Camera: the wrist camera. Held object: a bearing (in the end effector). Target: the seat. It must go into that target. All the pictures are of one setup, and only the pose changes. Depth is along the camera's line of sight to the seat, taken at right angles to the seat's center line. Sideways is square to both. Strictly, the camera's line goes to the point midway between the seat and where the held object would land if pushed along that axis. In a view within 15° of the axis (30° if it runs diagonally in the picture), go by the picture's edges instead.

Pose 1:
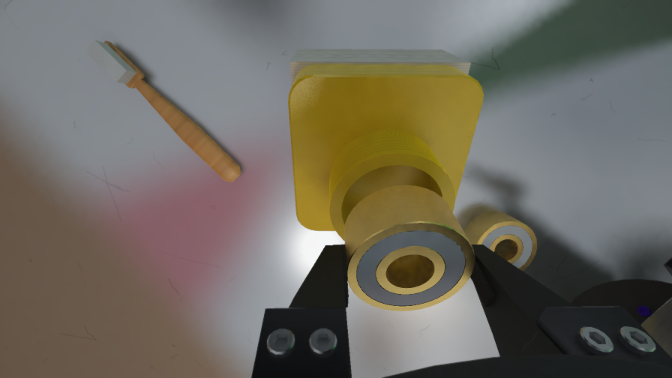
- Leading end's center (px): [398, 231]
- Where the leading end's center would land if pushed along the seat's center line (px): [391, 209]

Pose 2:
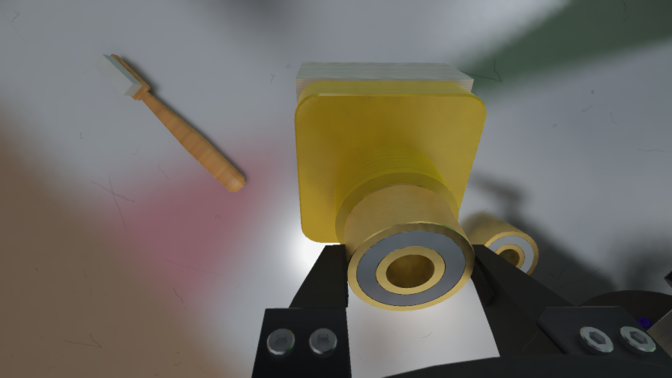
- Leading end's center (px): [398, 231]
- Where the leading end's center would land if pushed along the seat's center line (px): [392, 212]

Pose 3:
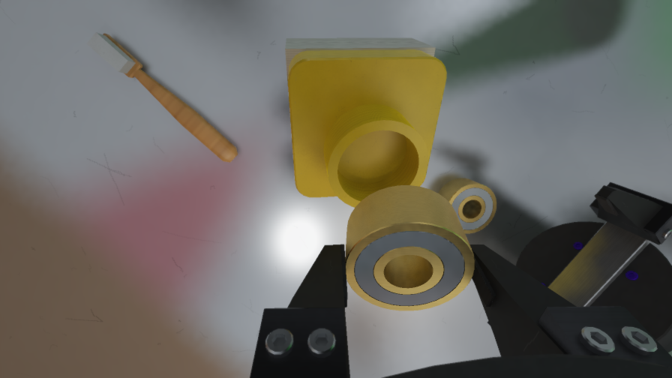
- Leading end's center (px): [401, 231]
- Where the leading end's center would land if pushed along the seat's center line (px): [373, 169]

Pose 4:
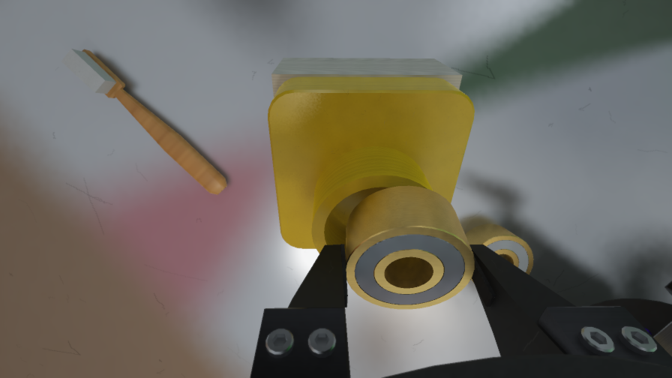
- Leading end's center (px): [400, 230]
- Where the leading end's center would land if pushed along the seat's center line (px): [398, 224]

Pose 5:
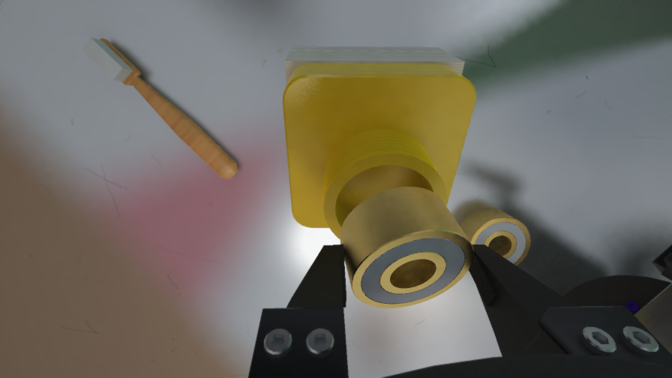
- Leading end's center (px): [393, 229]
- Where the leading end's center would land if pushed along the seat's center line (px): [386, 204]

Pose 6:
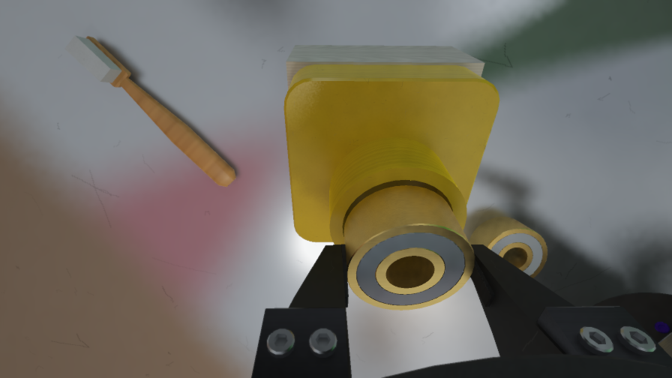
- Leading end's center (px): [398, 230]
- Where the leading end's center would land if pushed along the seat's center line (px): [397, 227]

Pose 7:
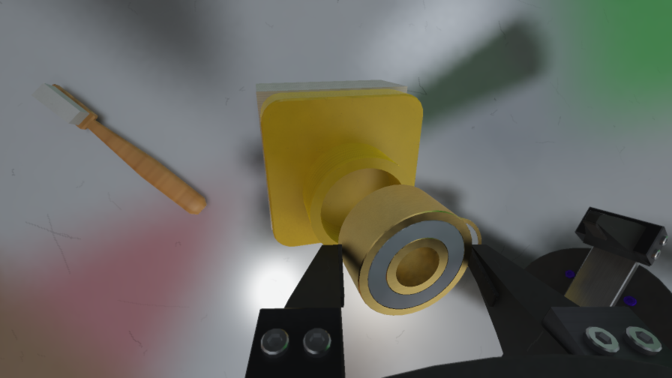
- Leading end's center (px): [389, 234]
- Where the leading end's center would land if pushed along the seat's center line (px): [365, 200]

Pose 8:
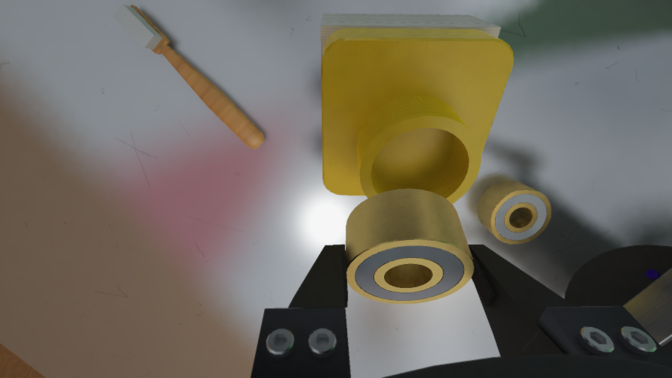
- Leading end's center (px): [400, 228]
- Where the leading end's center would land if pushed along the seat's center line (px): [389, 183]
